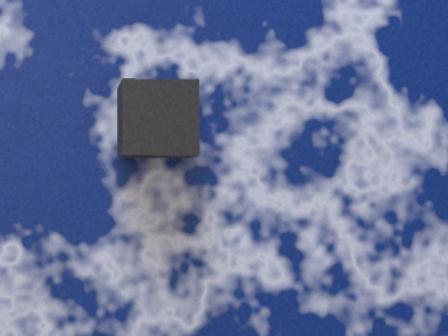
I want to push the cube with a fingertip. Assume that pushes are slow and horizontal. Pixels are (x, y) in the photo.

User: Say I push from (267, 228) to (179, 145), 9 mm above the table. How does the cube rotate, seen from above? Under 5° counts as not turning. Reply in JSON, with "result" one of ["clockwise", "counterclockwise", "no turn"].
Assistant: {"result": "no turn"}
